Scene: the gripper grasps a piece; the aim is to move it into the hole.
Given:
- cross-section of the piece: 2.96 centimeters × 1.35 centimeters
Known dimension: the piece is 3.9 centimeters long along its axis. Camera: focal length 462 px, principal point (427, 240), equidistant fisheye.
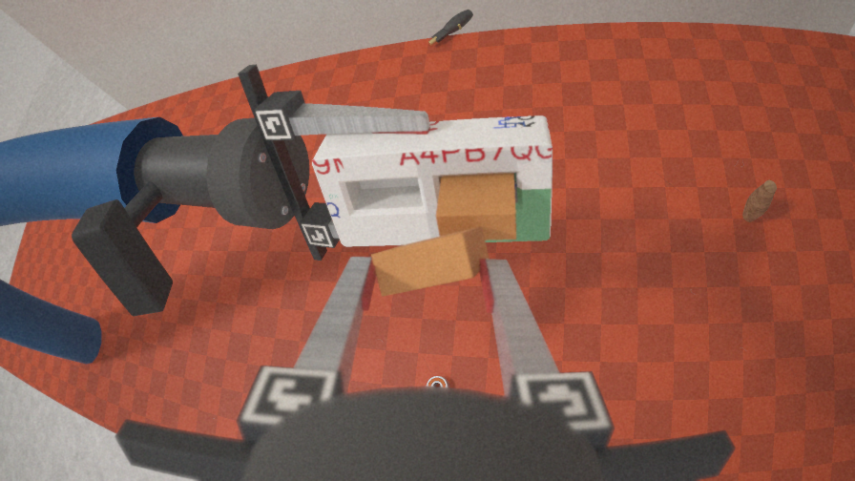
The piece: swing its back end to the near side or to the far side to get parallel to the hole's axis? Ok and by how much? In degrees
Far side, 37 degrees
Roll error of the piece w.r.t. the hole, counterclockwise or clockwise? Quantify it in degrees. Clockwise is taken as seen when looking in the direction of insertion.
Counterclockwise, 13 degrees
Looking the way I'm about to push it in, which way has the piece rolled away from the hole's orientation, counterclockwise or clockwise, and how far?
Counterclockwise, 13°.
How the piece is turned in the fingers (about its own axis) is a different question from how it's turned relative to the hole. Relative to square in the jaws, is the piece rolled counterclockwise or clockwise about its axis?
Counterclockwise
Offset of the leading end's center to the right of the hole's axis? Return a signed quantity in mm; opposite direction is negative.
30.1
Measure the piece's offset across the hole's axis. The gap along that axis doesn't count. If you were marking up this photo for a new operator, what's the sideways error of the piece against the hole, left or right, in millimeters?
Right, 30.1 mm
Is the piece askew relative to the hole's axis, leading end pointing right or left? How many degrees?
Right, 16 degrees
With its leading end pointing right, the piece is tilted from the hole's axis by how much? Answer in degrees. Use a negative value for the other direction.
16
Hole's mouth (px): (383, 197)
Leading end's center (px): (448, 252)
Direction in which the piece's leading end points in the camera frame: [0.26, -0.08, 0.96]
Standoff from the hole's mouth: 27.1 mm
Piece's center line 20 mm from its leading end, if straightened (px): (443, 292)
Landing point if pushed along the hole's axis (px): (453, 206)
